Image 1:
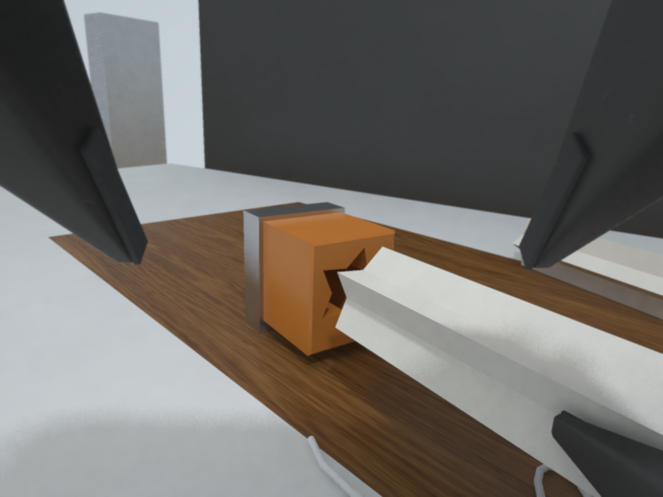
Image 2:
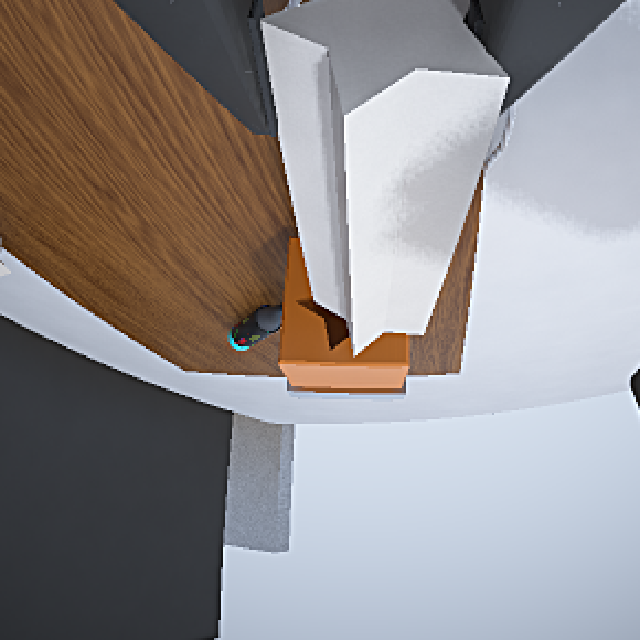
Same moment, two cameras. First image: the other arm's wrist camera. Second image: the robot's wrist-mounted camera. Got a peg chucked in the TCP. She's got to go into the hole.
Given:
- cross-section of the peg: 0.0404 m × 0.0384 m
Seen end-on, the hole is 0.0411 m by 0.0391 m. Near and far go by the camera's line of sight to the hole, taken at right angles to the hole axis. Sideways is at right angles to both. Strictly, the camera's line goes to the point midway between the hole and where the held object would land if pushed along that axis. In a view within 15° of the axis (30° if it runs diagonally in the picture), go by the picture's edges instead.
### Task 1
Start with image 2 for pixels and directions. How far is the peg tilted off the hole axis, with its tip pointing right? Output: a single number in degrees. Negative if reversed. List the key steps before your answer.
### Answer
Tip at [373, 302]
50 mm back along its center line: [377, 239]
If it were straight, that would be at [378, 239]
The difference has a component of 0.4 px left
At about 3.68 px/mm, that's 0.4 / 3.68 = 0.1 mm
Its rear end leans asin(0.1 / 50) = 0° that way
Answer: 0
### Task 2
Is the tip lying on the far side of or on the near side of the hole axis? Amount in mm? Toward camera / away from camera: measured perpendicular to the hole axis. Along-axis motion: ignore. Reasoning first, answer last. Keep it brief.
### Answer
Image 2: tip at [373, 302], hole at [348, 303]
Image 1: tip at [368, 292], hole at [351, 288]
Let g be the gap along the axis, d the offset away from image 2's camera, and s the offset to the right in image 2
s ≈ 9.4 mm
In image 2 it looks -0.2 mm out along the axis: 0.34 g + 0.94 d - 0.06 s = -0.2
In image 1 it looks 7.2 mm out along the axis: 0.68 g + 0.4 d - 0.62 s = 7.2
Solving: g = 24.0 mm, d = -8.3 mm
Answer: 8.3 mm to the near side
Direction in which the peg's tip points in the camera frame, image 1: [-0.57, -0.25, 0.78]
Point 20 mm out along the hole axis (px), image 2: [347, 284]
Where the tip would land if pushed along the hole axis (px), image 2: [372, 322]
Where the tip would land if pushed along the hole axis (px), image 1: [336, 276]
